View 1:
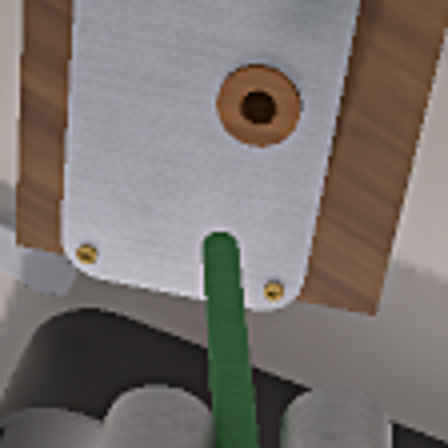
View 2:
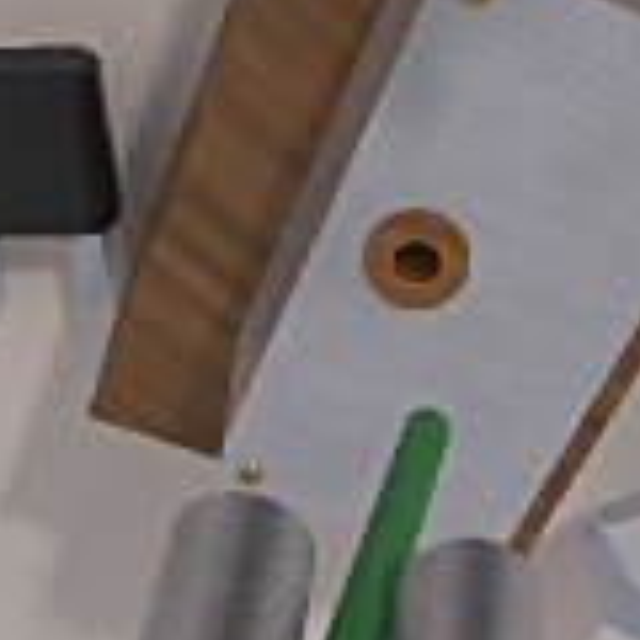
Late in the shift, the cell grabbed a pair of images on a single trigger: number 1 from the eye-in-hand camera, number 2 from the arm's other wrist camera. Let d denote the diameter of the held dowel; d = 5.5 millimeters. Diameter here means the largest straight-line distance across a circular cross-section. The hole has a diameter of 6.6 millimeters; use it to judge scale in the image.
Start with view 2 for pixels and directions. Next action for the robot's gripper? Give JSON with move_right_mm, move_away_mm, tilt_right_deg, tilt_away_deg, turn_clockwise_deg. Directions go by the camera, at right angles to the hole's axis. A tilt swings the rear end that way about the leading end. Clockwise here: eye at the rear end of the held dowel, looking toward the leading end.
{"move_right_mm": -0.7, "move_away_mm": 2.4, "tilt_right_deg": 9, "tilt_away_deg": 9, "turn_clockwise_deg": 0}
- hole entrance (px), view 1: [258, 108]
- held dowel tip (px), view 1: [220, 246]
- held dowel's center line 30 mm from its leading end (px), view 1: [231, 380]
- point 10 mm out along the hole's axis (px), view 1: [251, 131]
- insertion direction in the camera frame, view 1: [0.06, -0.58, 0.81]
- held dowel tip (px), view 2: [427, 429]
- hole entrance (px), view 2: [417, 263]
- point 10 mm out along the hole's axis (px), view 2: [418, 298]
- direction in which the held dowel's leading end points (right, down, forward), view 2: [0.10, -0.45, 0.89]
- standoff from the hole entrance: 45.7 mm
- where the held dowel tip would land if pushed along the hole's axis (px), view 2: [421, 248]
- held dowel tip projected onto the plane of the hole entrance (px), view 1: [258, 121]
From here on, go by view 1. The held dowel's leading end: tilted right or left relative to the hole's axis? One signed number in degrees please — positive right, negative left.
-12.6
